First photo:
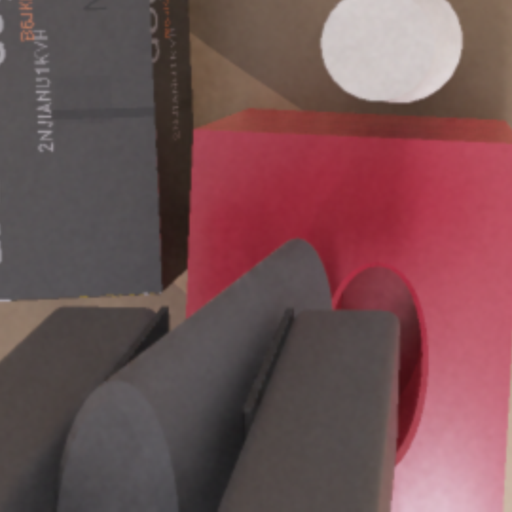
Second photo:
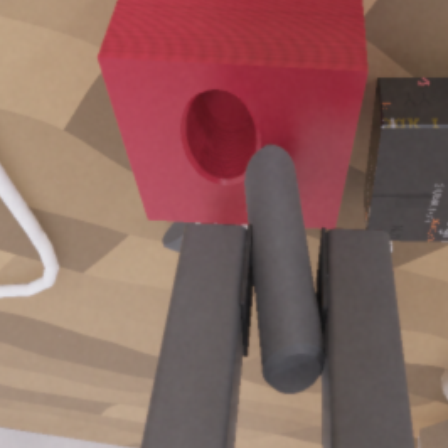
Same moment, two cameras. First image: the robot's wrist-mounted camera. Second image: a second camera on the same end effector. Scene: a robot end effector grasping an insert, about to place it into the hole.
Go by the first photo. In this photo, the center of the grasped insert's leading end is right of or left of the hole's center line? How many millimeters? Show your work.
Leading end at (298, 331), hole at (372, 371)
Gap along the axis ≈ 3.7 mm
Pushed straight in, it lands at (303, 320)
Its miss has a component of 81.5 px left
Scale that way ≈ 6.41 px/mm
Offset = 81.5 / 6.41 = 12.7 mm
So: left, 12.7 mm

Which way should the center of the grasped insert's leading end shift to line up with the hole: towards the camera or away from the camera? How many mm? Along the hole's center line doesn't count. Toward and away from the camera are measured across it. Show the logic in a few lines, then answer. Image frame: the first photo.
The first photo: leading end at (298, 331), hole at (372, 371)
The second photo: leading end at (269, 178), hole at (221, 142)
Let g be the gap along the axis, d the offset away from the first photo's camera, and s the offset to the right in the first photo
s ≈ -12.7 mm
In the first photo it looks -3.7 mm out along the axis: 0.48 g + 0.87 d + 0.1 s = -3.7
In the second photo it looks 6.7 mm out along the axis: 0.8 g - 0.59 d - 0.07 s = 6.7
Solving: g = 3.7 mm, d = -4.8 mm
So: away, 4.8 mm

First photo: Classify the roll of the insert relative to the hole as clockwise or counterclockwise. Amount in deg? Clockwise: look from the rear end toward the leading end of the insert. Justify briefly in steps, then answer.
Across its leading end, its midline runs from (268, 328) to (327, 333)
Matched to the hole, that would run from (268, 328) to (327, 334)
So it's rolled about 1° counterclockwise
So: counterclockwise, 1 degree

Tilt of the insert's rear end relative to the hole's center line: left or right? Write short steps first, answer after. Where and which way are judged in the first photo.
Leading end at (298, 331)
30 mm back along its center line: (187, 460)
If it were straight, that would be at (234, 466)
The difference has a component of 46.8 px left
At about 9.82 px/mm, that's 46.8 / 9.82 = 4.8 mm
Its rear end leans asin(4.8 / 30) = 9° that way, so its leading end points right
So: left

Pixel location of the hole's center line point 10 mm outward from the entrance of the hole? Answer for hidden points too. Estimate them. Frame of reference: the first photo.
(365, 408)

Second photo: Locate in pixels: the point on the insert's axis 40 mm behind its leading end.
(293, 361)

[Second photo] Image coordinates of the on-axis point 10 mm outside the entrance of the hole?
(215, 180)

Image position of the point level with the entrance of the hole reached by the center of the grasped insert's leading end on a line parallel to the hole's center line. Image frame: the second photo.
(270, 165)

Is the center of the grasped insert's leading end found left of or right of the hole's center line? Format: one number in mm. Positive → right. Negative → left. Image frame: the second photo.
11.7

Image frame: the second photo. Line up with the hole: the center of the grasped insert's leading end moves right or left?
left
